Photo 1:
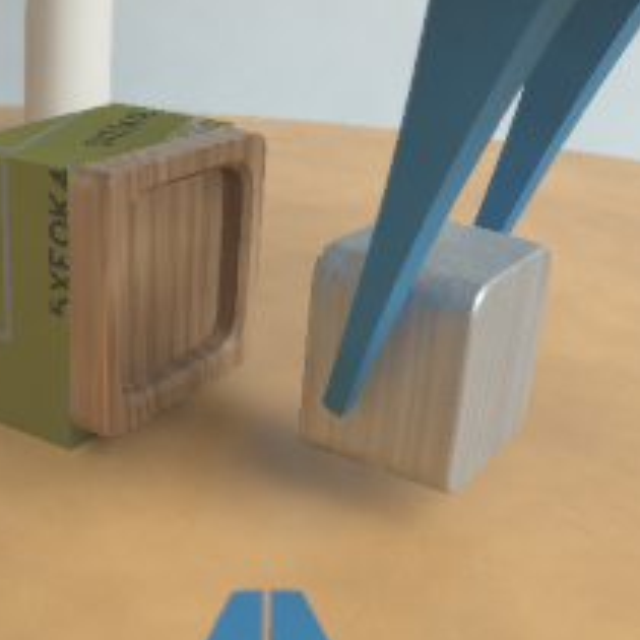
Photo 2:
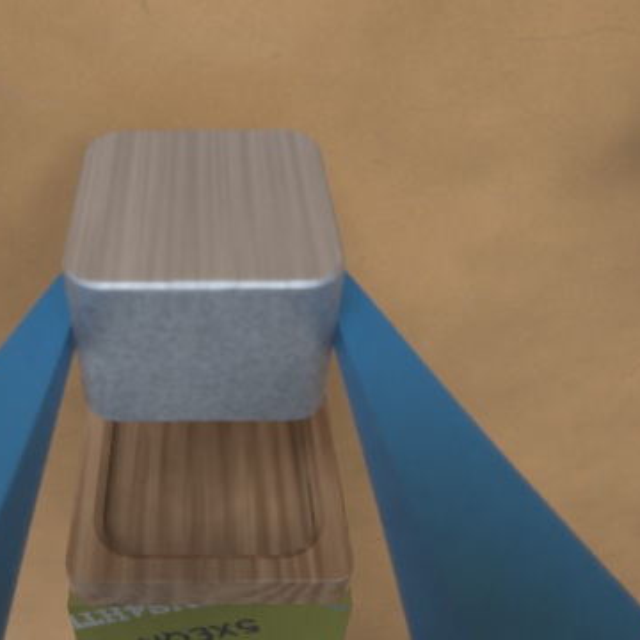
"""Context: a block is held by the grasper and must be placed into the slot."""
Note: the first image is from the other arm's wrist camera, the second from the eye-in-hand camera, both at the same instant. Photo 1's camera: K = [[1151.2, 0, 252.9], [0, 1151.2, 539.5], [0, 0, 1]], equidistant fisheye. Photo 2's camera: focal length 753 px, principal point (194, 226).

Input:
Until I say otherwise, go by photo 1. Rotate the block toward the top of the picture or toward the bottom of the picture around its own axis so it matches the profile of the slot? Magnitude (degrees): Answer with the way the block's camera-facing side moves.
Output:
0 deg

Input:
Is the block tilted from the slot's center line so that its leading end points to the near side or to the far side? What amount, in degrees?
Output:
0 deg

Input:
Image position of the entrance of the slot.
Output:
(189, 279)

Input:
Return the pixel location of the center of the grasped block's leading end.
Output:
(356, 323)

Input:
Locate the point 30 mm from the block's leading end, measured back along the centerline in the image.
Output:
(480, 360)

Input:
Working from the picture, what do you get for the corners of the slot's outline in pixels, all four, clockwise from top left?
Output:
(127, 202), (251, 161), (240, 342), (124, 407)

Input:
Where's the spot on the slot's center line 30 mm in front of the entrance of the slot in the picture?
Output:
(297, 309)

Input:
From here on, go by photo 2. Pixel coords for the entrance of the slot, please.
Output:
(207, 454)

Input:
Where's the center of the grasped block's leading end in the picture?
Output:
(204, 330)

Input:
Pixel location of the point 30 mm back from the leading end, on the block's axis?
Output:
(203, 219)

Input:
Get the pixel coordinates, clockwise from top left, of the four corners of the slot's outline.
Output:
(116, 376), (297, 375), (320, 549), (98, 550)

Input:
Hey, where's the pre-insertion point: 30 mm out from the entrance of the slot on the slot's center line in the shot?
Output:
(207, 375)

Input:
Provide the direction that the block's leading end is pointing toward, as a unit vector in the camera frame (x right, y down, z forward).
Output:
[0.01, 0.78, 0.63]

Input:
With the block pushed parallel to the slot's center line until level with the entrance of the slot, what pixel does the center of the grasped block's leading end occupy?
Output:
(205, 455)

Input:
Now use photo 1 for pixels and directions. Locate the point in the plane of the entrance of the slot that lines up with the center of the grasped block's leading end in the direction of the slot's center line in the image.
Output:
(191, 277)

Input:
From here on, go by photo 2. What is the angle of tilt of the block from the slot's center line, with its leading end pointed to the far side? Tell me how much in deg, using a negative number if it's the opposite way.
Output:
0
